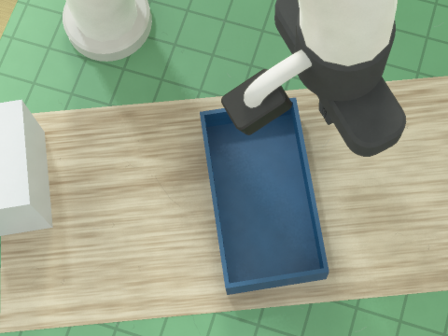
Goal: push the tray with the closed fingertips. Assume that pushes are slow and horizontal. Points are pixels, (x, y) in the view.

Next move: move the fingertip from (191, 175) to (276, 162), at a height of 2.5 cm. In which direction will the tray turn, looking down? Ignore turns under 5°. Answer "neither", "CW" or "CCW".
CW
